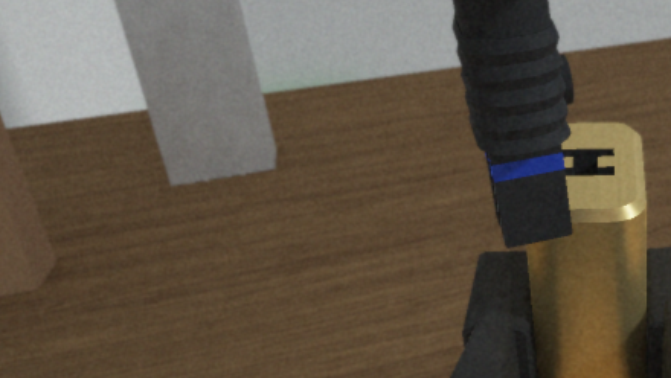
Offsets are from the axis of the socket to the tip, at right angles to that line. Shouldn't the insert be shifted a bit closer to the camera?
No
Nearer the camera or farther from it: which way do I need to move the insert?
Farther from it.
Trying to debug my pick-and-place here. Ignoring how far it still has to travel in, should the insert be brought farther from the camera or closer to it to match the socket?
Farther
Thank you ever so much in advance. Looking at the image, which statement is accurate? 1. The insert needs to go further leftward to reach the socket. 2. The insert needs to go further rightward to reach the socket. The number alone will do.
2
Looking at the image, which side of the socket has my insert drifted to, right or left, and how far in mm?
Left, 6.6 mm
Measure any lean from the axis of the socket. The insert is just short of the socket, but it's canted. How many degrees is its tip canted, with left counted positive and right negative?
-3°
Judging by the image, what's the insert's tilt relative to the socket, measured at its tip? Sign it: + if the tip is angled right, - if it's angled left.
3°
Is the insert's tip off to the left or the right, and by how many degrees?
The right, 3°
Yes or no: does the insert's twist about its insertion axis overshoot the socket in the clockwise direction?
No
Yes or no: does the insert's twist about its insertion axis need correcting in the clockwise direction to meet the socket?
Yes
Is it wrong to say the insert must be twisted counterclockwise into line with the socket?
Yes
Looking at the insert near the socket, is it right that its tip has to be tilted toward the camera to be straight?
No
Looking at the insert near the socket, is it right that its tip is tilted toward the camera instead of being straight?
Yes
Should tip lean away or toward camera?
away
